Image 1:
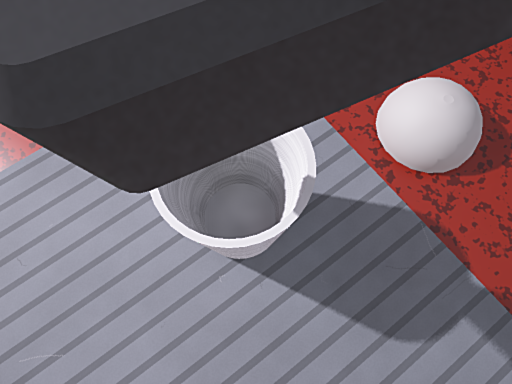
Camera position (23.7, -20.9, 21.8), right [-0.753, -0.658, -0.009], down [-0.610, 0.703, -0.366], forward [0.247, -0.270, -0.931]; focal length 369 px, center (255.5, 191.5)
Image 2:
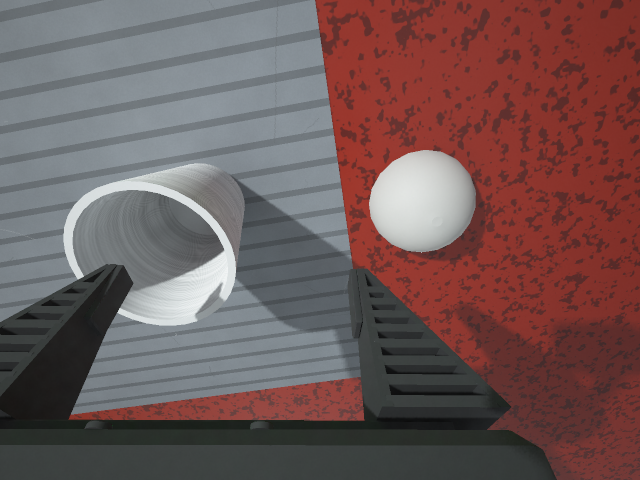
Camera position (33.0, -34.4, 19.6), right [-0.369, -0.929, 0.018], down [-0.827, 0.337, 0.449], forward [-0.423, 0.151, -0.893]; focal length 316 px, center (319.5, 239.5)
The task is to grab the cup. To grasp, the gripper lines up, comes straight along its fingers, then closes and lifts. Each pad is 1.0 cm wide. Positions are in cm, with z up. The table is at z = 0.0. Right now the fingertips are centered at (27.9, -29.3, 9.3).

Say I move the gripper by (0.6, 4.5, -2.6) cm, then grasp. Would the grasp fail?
No

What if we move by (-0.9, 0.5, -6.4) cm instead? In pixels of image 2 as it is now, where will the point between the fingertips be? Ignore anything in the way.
(263, 229)

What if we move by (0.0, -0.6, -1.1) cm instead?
(258, 256)

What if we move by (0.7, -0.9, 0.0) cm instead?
(253, 253)

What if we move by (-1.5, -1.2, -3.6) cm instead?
(291, 251)

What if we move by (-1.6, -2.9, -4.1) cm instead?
(322, 237)
